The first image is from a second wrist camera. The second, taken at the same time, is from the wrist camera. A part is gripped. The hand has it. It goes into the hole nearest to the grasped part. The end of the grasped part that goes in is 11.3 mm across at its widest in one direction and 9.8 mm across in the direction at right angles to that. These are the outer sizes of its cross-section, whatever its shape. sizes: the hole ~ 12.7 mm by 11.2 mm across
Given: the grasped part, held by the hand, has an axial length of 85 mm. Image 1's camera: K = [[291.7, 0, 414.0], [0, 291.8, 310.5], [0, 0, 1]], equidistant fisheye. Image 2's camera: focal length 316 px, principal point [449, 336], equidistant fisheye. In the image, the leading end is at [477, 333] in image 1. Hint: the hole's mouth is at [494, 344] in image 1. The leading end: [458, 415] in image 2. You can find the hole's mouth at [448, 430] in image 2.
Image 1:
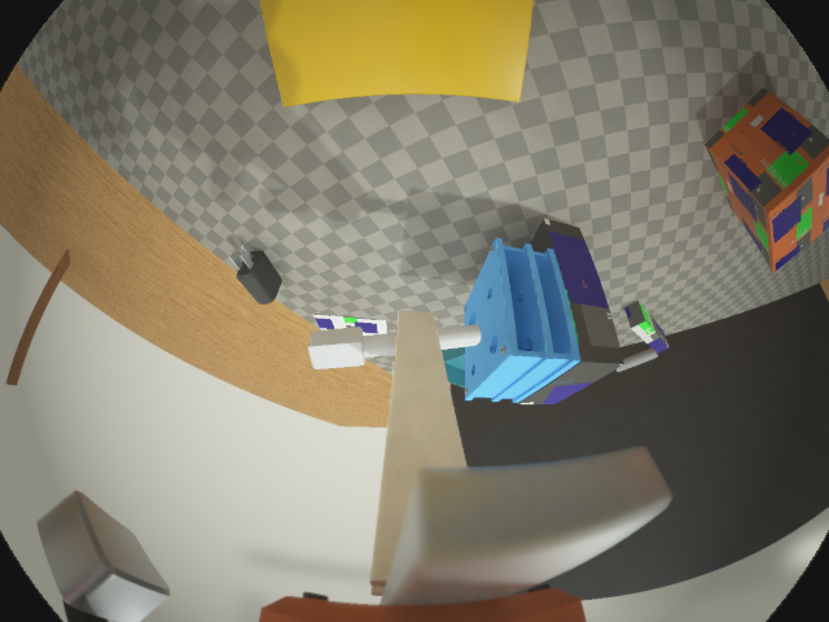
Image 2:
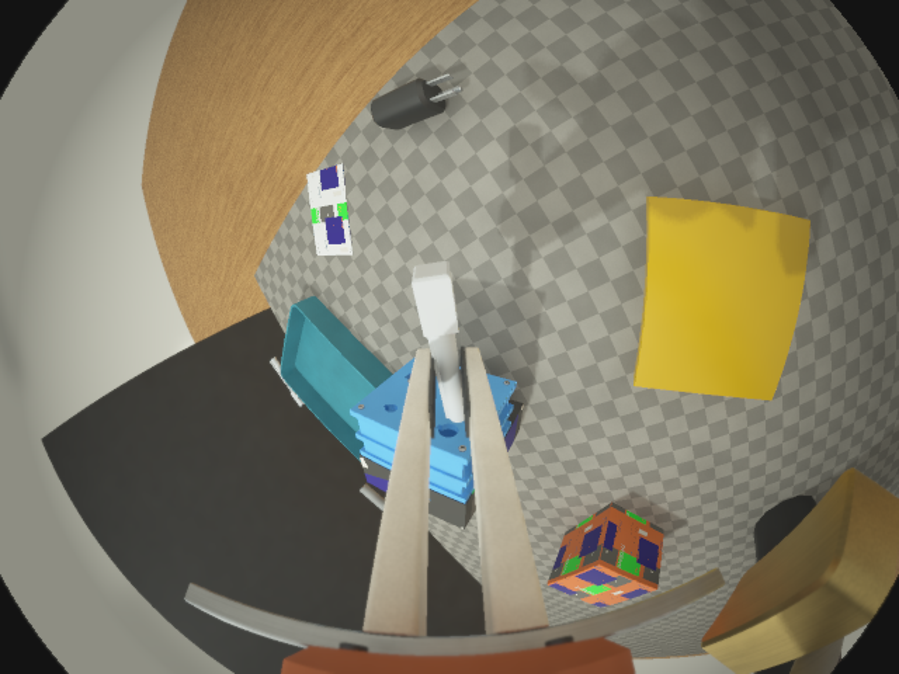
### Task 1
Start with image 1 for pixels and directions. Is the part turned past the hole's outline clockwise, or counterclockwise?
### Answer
counterclockwise

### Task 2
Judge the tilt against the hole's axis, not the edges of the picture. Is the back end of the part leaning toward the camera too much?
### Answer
Yes

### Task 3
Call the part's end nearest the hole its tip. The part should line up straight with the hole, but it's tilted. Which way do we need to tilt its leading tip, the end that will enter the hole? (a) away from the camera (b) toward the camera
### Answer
b

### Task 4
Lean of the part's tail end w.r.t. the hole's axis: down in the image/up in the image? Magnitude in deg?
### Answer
Down, 12.0°

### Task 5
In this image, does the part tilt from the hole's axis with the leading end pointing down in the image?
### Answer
No

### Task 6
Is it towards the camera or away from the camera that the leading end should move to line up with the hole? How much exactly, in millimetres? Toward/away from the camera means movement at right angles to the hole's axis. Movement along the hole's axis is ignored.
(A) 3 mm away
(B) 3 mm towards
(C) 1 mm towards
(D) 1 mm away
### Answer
A

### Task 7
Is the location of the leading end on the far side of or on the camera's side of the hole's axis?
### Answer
Camera's side

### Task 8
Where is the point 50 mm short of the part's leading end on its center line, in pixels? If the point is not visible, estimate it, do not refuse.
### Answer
[381, 343]

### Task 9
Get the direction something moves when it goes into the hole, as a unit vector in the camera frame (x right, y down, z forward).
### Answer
[0.99, 0.12, 0.06]

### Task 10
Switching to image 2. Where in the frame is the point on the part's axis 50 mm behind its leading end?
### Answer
[444, 343]

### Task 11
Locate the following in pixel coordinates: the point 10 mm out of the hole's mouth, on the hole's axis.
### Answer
[448, 416]

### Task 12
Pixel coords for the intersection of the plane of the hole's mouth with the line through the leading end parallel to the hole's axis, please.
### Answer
[458, 429]

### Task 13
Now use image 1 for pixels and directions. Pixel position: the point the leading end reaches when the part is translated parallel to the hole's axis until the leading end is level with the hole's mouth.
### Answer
[496, 335]
